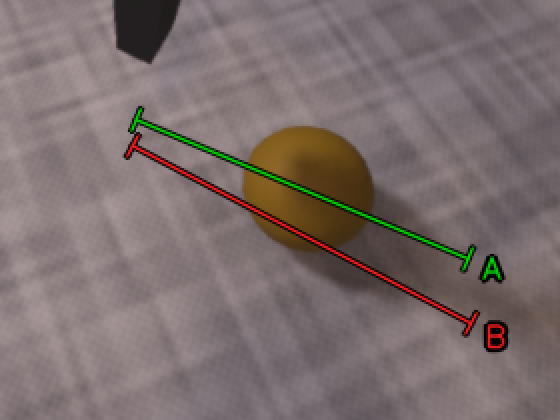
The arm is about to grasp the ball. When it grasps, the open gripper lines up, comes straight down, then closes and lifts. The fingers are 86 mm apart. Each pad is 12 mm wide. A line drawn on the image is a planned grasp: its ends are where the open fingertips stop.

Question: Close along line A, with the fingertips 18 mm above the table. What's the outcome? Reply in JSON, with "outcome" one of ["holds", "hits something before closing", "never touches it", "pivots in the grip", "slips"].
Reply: {"outcome": "holds"}
